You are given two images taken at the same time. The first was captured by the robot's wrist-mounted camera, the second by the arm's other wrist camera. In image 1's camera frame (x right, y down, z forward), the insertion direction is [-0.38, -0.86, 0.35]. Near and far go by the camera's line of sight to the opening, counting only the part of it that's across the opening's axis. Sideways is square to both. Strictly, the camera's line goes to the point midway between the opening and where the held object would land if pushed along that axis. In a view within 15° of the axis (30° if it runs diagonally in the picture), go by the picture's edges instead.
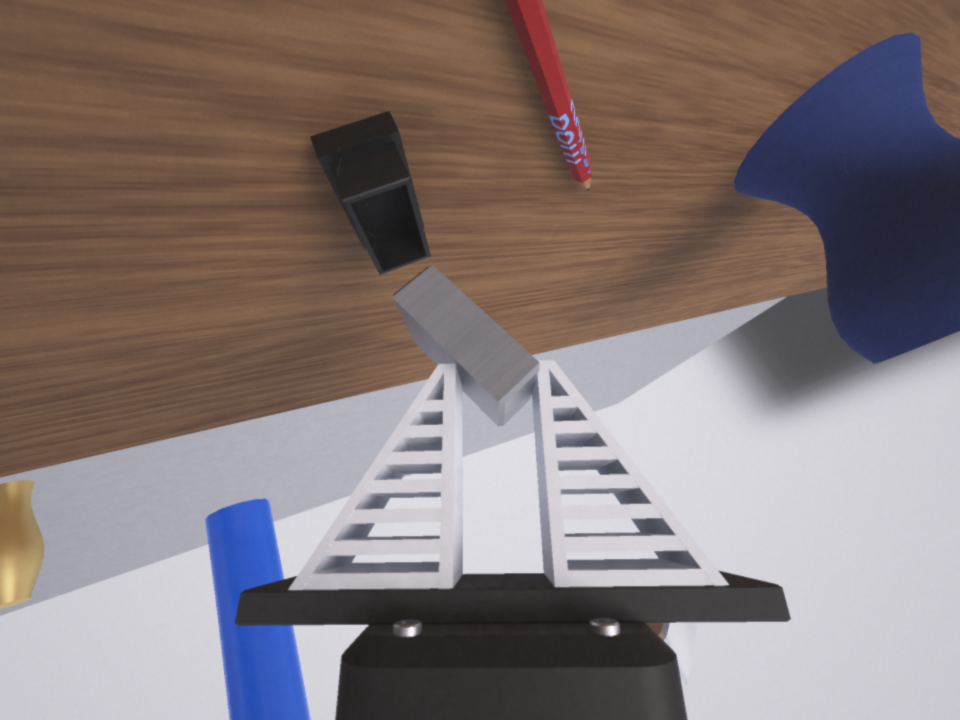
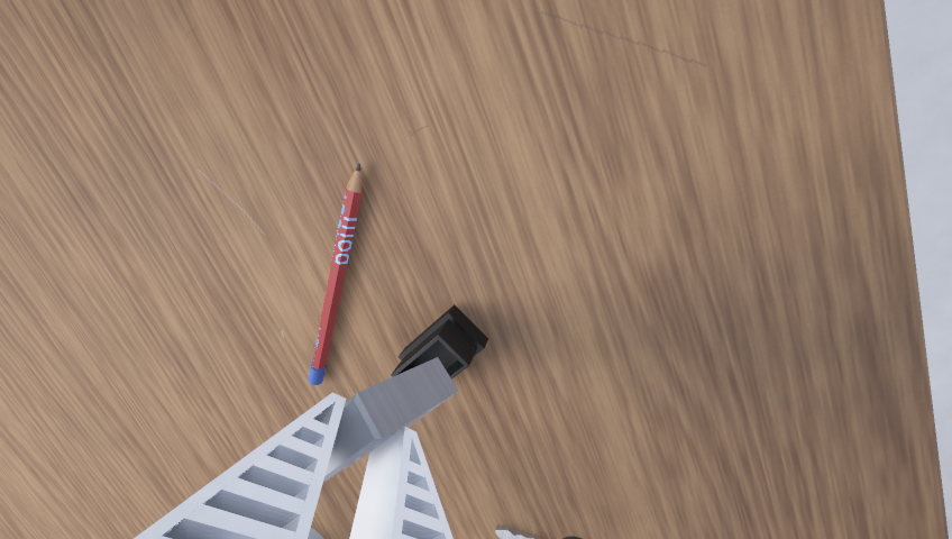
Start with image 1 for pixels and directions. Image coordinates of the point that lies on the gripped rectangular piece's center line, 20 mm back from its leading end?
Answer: (467, 351)
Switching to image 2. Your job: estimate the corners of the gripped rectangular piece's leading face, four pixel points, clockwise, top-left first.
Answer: (395, 396), (439, 360), (456, 388), (410, 422)
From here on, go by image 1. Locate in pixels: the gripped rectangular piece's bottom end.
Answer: (419, 304)
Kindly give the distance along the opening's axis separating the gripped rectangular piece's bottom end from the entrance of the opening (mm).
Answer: 19.5
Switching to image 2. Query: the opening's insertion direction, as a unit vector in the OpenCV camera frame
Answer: [0.26, -0.34, 0.90]
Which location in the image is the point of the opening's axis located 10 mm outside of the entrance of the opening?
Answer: (418, 386)
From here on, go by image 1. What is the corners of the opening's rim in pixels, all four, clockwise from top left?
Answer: (350, 203), (406, 184), (426, 255), (383, 271)
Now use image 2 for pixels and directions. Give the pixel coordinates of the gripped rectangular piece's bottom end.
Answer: (424, 392)
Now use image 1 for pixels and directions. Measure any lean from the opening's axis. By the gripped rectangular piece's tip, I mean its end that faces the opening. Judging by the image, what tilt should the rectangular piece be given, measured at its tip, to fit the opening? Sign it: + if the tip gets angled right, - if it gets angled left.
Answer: 22°
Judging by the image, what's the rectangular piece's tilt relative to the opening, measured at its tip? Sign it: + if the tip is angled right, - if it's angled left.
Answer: -22°
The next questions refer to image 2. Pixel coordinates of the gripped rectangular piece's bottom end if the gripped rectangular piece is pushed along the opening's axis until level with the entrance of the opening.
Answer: (442, 361)
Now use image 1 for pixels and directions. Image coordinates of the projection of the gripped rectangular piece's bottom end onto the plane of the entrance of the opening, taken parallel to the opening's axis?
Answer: (398, 252)
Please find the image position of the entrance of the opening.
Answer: (393, 233)
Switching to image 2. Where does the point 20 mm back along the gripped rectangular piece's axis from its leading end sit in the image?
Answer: (386, 413)
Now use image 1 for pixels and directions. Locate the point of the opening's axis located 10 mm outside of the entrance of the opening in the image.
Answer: (404, 260)
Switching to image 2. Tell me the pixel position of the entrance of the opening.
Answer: (428, 371)
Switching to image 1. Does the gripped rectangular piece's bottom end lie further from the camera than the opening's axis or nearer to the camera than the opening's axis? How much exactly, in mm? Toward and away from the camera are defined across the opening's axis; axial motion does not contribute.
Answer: 8.5 mm further
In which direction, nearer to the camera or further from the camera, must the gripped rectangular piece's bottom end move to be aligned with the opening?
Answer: Nearer
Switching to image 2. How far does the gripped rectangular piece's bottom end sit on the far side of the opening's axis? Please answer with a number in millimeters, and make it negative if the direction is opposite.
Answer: -8.0
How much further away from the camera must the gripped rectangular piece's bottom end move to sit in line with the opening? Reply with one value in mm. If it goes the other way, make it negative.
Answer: +8.0
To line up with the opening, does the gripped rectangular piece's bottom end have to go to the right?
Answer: No
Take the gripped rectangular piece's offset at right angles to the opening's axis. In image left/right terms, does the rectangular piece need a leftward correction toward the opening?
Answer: Yes
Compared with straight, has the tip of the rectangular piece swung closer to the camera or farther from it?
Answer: farther
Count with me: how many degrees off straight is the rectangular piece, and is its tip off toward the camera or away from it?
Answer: 7 degrees, away from the camera.
